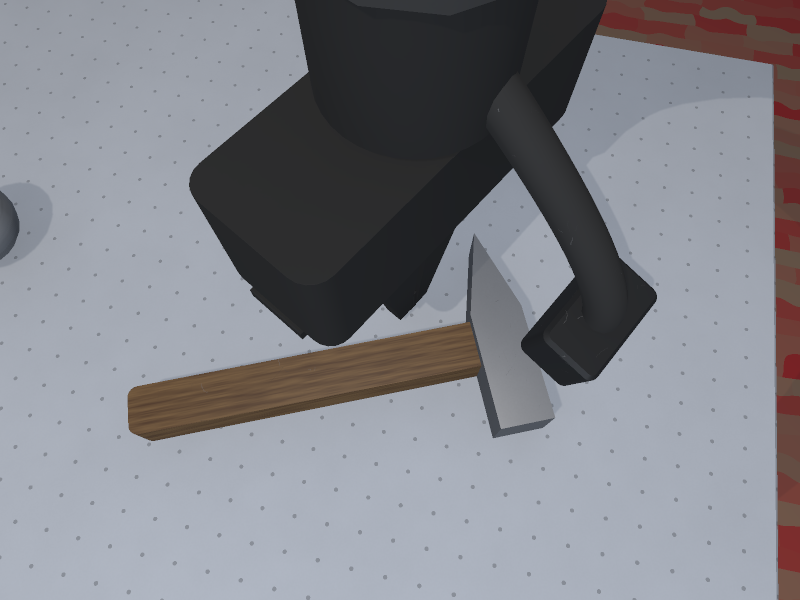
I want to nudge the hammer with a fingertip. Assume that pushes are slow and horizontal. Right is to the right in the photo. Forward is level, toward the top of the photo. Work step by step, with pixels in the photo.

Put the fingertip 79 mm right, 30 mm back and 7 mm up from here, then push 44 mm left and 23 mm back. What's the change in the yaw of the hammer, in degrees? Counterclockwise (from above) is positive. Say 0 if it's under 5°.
Center of mass: (481, 352)
Path: (564, 351) to (480, 397)
Looking along the push, its line passes 19 mm left of the center of mass.
Pushing on the left turns it clockwise.
Answer: -39
